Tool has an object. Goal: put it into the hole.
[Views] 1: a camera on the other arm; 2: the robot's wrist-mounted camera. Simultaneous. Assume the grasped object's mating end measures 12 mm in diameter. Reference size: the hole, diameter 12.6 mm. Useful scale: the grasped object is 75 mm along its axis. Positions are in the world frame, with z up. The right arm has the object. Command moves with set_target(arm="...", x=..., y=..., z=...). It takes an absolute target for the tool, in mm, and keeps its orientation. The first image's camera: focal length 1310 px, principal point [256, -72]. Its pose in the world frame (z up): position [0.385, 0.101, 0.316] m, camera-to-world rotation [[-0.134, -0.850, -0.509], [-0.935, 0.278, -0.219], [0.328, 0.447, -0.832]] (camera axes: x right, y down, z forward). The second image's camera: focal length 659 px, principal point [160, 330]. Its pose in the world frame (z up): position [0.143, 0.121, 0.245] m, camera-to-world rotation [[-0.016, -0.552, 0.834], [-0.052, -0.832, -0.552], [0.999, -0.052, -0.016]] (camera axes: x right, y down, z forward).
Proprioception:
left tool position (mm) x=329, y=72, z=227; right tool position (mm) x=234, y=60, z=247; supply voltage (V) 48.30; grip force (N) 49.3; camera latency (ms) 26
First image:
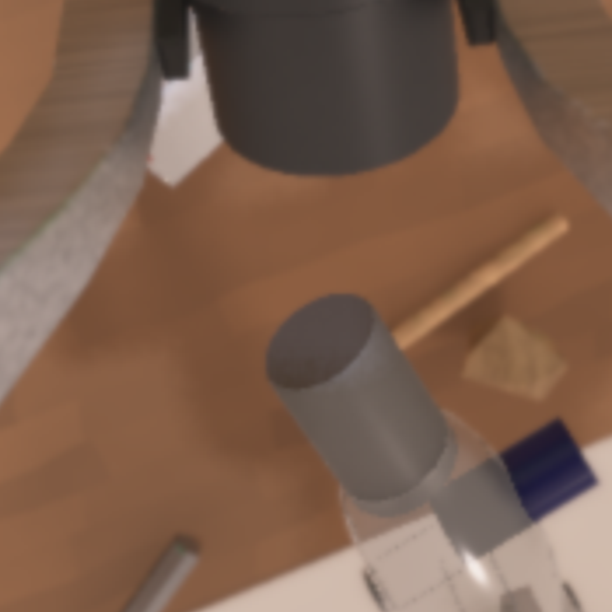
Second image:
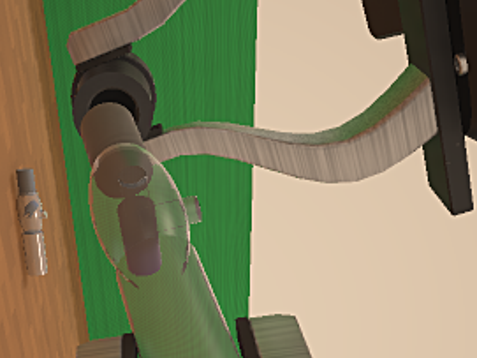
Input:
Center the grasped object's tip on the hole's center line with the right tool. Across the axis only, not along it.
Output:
set_target(arm="right", x=234, y=55, z=247)

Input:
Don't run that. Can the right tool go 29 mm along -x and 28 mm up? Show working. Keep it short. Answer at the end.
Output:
Now at x=234, y=60, z=247
Move by x=-29, y=0, z=28
x: 234 - 29 = 205
y: 60 + 0 = 60
z: 247 + 28 = 275
=> set_target(arm="right", x=205, y=60, z=275)
